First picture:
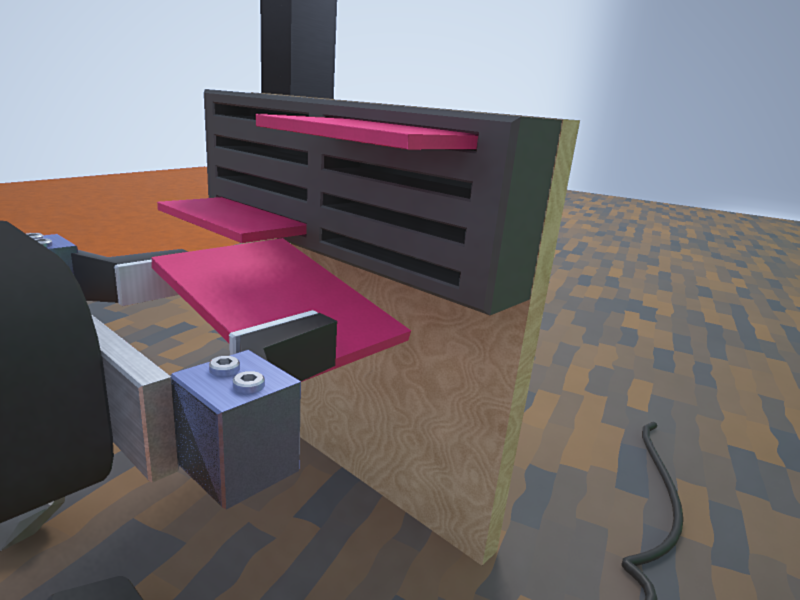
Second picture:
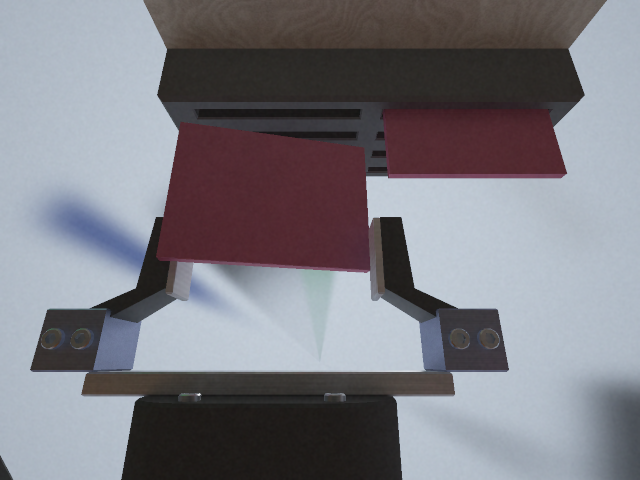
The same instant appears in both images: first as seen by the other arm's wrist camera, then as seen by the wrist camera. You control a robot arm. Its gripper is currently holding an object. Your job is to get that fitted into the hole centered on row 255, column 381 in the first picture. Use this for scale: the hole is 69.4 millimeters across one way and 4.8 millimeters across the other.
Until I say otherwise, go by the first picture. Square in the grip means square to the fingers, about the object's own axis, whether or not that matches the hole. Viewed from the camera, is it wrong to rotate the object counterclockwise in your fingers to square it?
No

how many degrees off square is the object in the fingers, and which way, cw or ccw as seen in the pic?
13° cw

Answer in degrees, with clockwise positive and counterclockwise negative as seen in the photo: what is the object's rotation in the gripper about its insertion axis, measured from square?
+13°

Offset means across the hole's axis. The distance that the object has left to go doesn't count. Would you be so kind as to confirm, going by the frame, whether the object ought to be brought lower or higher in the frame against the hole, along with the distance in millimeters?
Higher, 7 mm

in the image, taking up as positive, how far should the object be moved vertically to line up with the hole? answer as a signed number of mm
+7 mm

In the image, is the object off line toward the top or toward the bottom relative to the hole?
Toward the bottom

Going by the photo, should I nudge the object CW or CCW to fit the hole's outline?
Nudge it 13° CCW.

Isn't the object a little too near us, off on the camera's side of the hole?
No

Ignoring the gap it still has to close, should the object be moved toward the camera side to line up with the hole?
Yes
